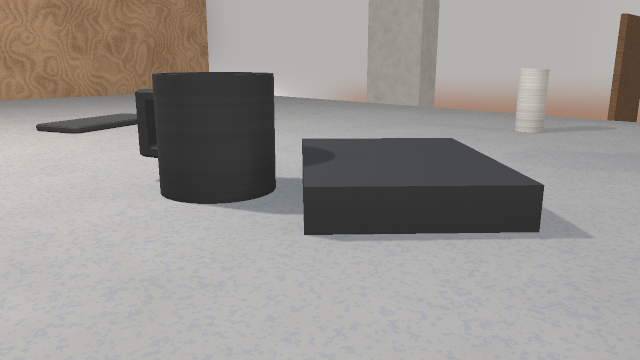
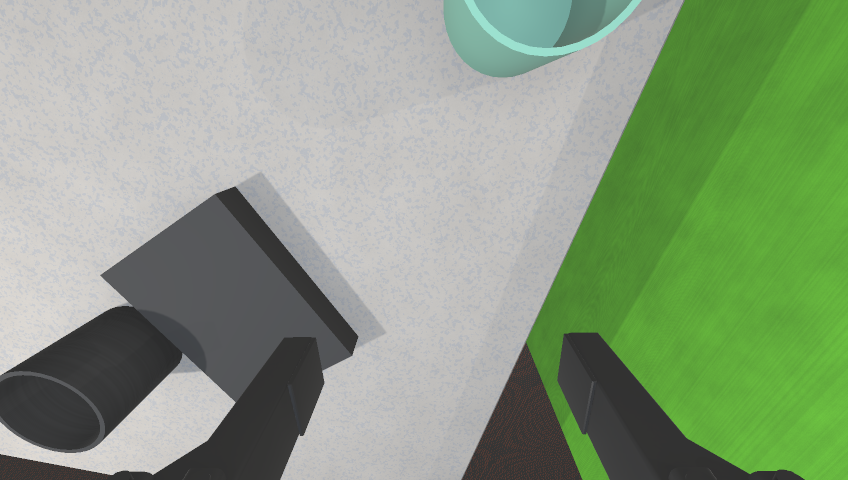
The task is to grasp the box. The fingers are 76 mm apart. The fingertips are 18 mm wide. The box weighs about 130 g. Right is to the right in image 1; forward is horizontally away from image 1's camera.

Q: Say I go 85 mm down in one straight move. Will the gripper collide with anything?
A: No
